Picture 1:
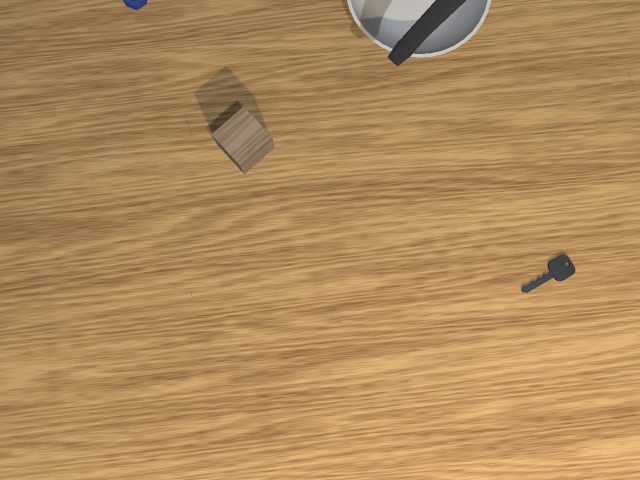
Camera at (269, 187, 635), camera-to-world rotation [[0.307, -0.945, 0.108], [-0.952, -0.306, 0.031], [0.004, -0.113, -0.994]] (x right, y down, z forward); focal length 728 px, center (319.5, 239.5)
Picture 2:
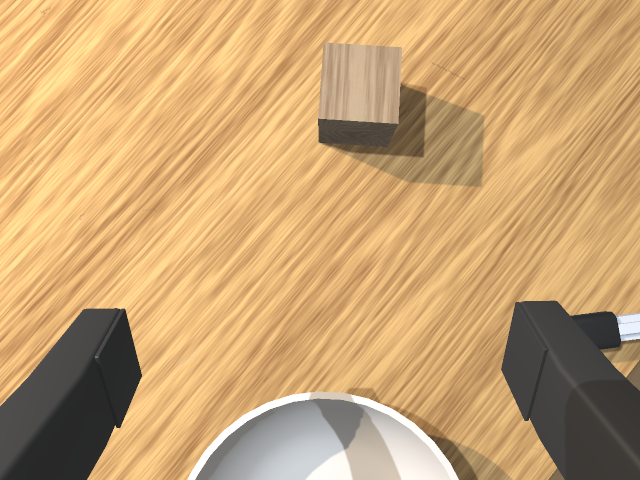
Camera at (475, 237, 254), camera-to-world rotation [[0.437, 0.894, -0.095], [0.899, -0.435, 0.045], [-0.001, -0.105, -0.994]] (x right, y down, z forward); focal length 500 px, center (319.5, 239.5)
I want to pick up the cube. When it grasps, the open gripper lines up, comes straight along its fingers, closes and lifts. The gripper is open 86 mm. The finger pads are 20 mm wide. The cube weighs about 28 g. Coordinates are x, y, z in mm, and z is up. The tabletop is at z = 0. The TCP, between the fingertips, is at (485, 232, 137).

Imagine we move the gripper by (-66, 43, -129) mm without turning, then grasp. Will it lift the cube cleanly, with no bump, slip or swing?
No

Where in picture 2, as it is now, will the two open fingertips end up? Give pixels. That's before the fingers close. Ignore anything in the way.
(255, 158) and (426, 155)

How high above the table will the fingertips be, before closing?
8 mm
